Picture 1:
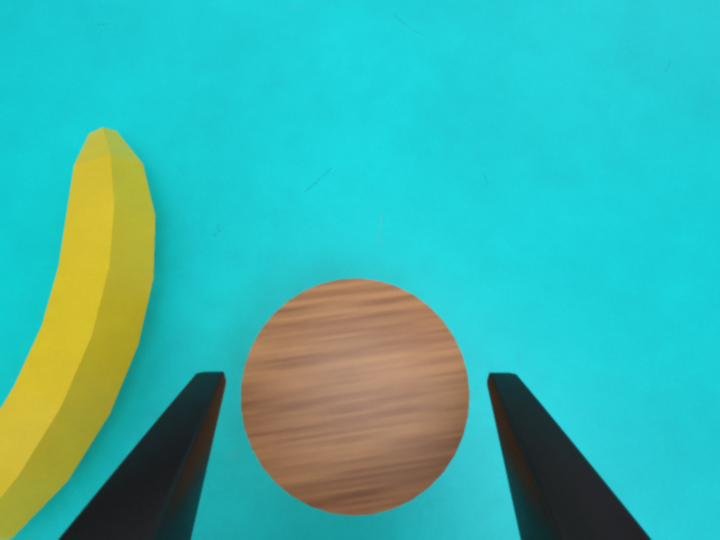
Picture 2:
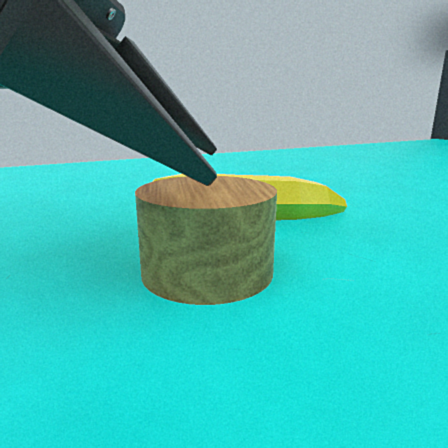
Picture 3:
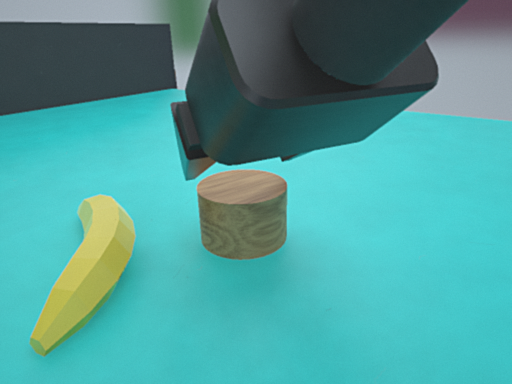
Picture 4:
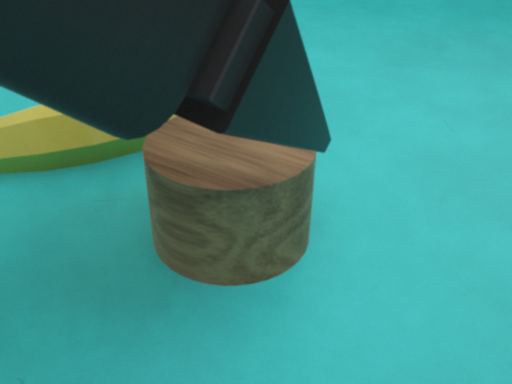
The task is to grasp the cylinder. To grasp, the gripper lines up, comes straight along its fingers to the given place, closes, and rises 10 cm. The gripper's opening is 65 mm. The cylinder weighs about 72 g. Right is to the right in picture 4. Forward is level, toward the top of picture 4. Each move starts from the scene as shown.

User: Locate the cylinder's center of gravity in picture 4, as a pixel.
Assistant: (230, 190)

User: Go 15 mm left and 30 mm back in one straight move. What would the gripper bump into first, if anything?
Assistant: Nothing

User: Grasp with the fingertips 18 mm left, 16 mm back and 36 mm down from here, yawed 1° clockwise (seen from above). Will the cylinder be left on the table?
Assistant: Yes

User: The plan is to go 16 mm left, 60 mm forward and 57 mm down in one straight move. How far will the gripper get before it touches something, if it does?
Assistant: About 16 mm
